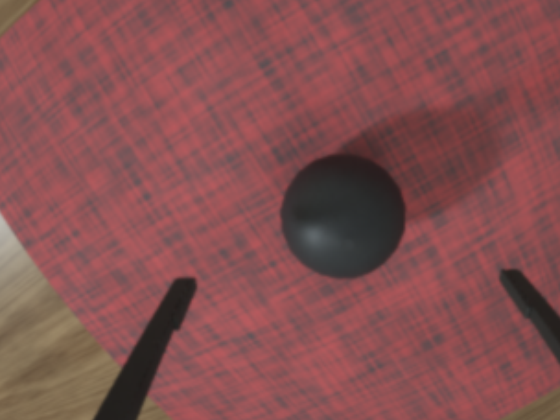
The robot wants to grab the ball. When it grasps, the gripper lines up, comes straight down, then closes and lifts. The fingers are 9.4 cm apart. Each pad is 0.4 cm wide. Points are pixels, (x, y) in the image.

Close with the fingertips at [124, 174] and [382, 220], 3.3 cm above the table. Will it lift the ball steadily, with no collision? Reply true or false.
false
